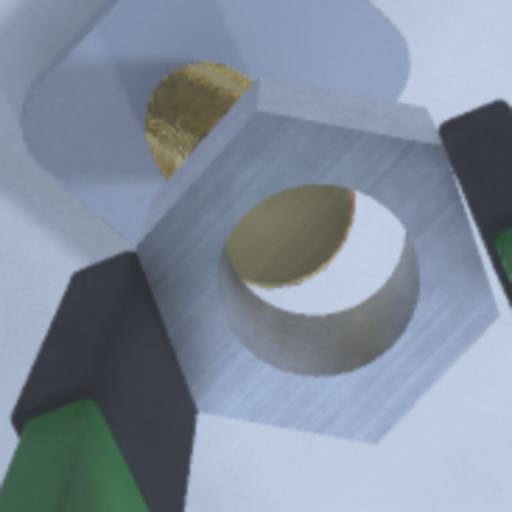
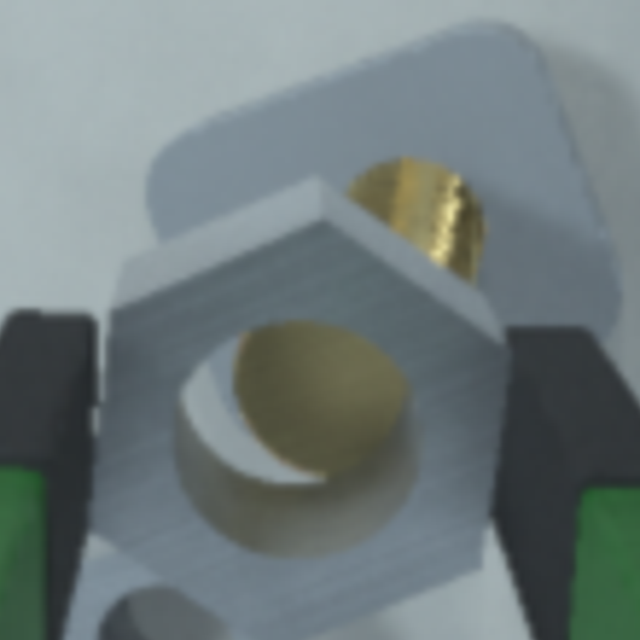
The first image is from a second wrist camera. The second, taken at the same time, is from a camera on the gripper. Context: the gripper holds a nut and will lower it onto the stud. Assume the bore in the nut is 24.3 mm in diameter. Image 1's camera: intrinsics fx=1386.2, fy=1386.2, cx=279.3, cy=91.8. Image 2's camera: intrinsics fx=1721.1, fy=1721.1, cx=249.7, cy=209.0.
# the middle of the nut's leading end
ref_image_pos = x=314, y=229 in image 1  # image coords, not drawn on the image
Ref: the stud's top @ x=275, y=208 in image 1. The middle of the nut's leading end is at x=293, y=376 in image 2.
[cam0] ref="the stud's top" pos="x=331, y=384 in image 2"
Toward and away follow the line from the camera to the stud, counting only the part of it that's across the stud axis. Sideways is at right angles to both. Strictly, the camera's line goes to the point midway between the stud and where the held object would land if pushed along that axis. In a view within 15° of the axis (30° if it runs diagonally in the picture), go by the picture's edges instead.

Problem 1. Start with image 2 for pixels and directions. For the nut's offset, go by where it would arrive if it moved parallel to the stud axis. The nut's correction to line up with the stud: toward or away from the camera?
Away

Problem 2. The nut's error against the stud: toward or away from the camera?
Toward

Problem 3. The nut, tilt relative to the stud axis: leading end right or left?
left

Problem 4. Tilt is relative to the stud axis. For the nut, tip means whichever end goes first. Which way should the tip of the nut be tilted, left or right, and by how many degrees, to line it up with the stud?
Right, 10 degrees
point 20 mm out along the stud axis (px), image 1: x=303, y=242
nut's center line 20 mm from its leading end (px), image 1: x=318, y=280
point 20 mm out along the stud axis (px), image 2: x=301, y=444
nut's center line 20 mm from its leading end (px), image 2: x=298, y=440
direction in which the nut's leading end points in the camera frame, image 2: [0.00, -0.21, 0.98]
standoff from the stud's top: 7 mm
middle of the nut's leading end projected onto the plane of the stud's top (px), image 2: x=305, y=356
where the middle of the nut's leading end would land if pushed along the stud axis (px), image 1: x=303, y=216
